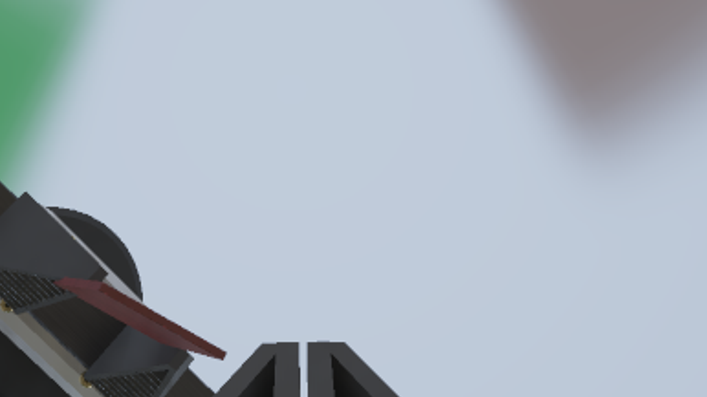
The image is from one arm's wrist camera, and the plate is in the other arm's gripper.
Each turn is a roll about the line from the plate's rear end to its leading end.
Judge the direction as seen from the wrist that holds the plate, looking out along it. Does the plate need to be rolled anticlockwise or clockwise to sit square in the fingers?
Anticlockwise
